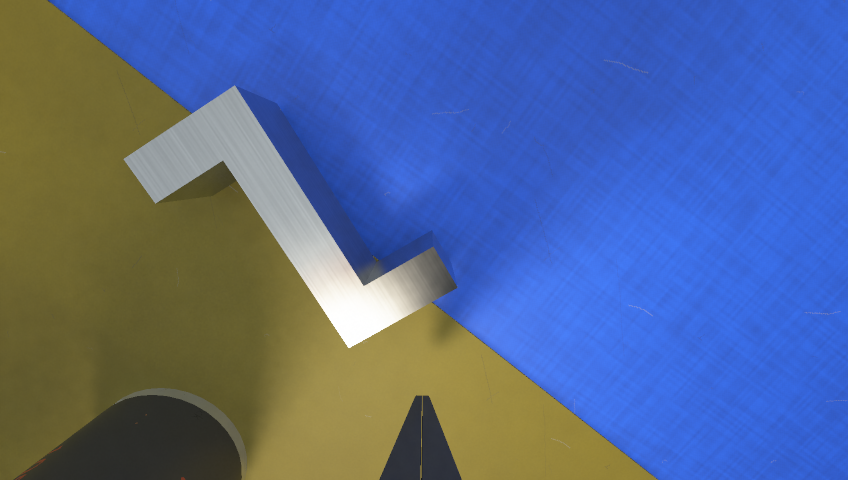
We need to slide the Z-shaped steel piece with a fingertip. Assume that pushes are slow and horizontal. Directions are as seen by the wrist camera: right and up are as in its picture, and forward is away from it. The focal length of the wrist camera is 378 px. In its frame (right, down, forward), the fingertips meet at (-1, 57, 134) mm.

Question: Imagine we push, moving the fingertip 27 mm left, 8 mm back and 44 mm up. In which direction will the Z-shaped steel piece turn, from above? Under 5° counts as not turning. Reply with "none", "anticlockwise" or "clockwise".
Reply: none

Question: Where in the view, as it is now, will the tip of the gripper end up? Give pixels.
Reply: (341, 278)

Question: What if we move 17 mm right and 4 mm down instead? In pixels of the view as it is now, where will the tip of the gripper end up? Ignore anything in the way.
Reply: (469, 410)

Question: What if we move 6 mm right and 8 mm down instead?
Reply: (440, 423)

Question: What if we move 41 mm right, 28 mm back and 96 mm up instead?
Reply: (569, 97)
